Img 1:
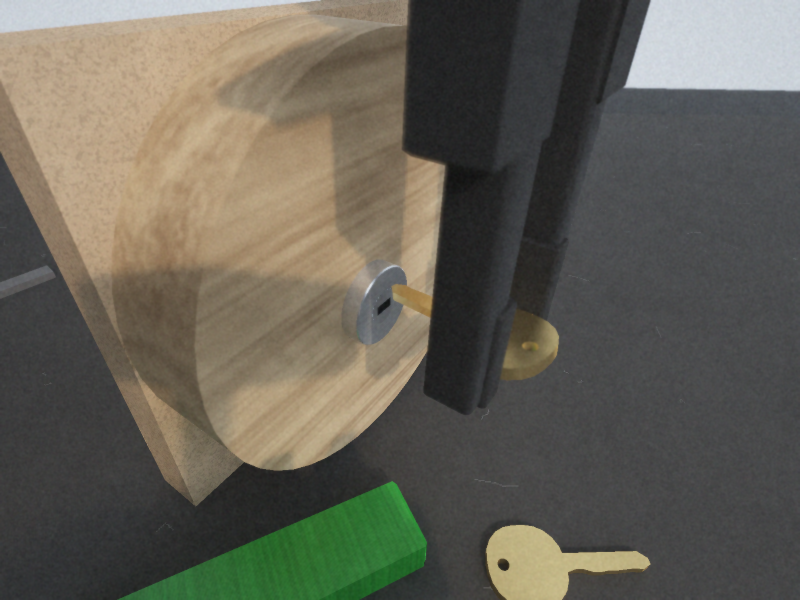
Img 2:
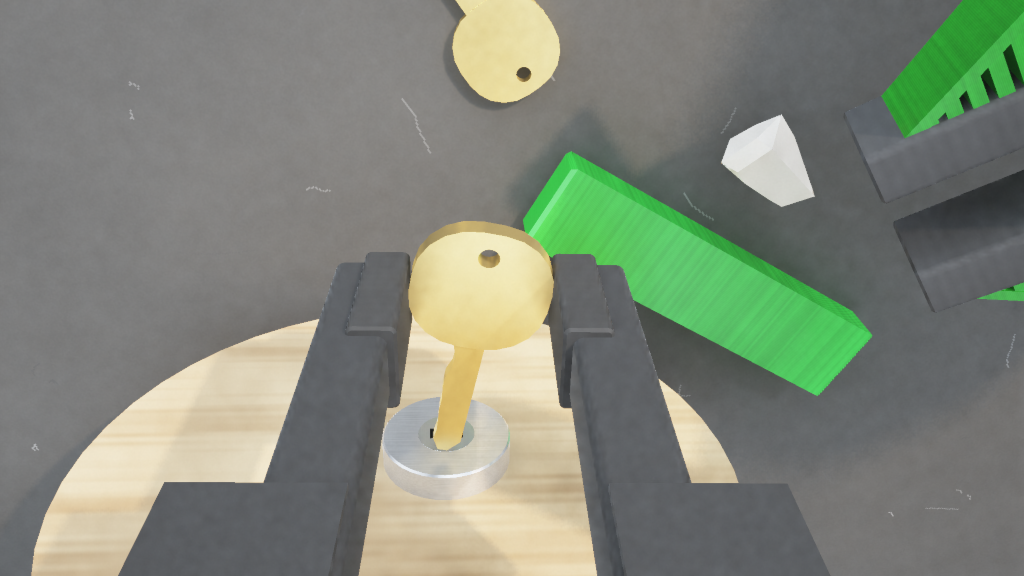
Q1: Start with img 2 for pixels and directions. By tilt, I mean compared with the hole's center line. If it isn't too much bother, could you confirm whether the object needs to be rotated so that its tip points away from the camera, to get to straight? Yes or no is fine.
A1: No

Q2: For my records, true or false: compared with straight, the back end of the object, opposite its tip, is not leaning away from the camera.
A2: True

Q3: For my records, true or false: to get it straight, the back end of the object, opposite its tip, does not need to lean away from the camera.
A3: False

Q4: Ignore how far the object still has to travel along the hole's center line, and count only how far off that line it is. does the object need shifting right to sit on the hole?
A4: yes

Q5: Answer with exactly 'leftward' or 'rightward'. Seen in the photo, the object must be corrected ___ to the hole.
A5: rightward

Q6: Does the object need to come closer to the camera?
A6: No.

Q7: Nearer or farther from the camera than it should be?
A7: nearer

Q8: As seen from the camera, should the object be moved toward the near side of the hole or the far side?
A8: far

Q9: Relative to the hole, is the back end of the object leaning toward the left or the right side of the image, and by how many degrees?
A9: Toward the right side, 10.4 degrees

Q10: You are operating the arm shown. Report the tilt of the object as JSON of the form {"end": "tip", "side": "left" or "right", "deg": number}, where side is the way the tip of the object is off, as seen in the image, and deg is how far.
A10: {"end": "tip", "side": "left", "deg": 10.4}
